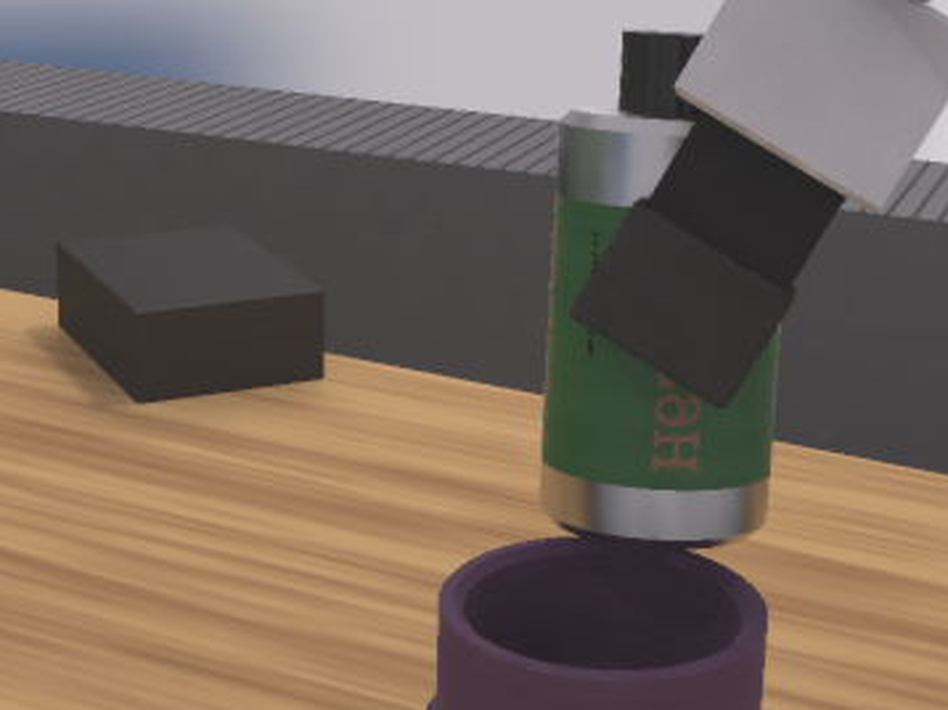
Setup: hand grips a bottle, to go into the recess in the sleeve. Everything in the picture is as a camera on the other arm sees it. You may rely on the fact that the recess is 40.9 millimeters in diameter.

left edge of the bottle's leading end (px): [551, 515]
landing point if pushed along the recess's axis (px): [650, 545]
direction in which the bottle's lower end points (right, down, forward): [-0.05, 0.98, 0.17]
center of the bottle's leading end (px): [651, 521]
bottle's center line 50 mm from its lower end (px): [671, 202]
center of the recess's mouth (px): [603, 601]
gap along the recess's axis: 4.0 mm
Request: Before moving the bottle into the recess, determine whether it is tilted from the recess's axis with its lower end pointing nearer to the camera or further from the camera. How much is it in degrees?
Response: nearer, 8 degrees
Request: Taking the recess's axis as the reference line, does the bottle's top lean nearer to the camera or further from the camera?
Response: further
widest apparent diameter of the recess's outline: 278 px
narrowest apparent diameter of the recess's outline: 119 px
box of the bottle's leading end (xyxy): [551, 496, 752, 549]
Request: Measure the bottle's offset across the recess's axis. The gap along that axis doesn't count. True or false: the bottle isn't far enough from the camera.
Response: False
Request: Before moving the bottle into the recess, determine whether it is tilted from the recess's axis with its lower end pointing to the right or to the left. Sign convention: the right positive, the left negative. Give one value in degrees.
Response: 0
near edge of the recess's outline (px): [598, 664]
